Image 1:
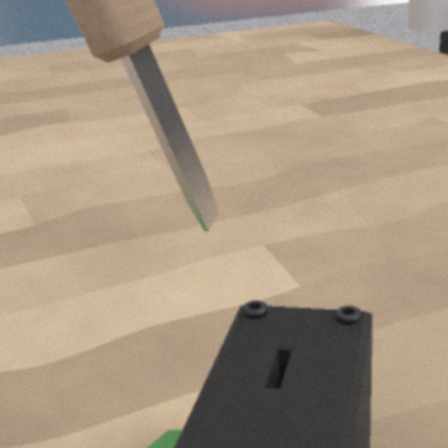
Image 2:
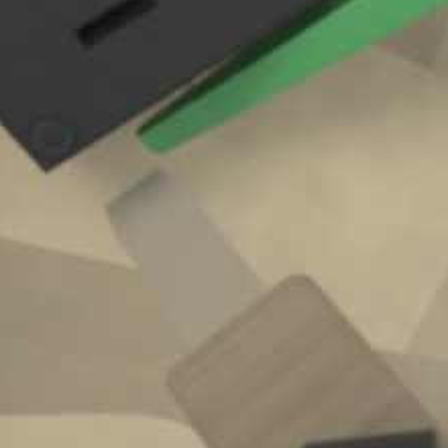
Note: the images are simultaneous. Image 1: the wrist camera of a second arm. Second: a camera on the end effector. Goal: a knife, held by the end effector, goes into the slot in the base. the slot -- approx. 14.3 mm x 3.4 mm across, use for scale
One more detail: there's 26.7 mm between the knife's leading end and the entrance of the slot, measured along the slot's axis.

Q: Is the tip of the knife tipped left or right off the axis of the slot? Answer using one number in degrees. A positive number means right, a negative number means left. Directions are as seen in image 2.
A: -7.2
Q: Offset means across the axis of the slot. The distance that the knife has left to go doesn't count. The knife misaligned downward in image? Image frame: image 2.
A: Yes
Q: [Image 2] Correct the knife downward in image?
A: No
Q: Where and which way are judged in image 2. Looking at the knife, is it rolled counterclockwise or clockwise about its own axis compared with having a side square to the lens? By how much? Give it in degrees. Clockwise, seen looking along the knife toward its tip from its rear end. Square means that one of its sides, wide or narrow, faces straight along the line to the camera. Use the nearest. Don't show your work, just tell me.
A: Counterclockwise, 6.3°
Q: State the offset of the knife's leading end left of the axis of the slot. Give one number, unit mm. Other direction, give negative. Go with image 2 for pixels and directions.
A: 7
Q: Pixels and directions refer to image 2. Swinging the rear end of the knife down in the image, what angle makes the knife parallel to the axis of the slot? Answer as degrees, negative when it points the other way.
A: -16.1
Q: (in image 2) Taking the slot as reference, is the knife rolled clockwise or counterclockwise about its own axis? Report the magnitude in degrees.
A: Counterclockwise, 3.6°
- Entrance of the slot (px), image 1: (278, 366)
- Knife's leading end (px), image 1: (212, 222)
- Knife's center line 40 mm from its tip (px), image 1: (131, 40)
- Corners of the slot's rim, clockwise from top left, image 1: (277, 347), (292, 348), (279, 387), (264, 386)
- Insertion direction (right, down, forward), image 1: [0.03, 0.85, 0.53]
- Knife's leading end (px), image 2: (133, 188)
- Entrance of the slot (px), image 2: (117, 19)
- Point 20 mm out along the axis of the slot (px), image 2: (140, 36)
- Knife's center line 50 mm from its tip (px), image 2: (280, 382)
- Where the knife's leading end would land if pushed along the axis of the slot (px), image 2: (104, 147)
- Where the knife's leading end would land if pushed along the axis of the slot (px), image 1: (224, 323)
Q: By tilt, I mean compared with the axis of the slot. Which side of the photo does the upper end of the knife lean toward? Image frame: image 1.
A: The left.
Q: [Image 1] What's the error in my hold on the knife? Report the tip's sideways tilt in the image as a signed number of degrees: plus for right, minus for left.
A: 16.9°
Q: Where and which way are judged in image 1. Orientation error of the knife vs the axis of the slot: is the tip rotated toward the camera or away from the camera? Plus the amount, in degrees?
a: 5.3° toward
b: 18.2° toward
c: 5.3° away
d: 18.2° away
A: a
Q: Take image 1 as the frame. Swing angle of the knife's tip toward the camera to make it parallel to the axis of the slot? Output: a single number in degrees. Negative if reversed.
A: -5.3
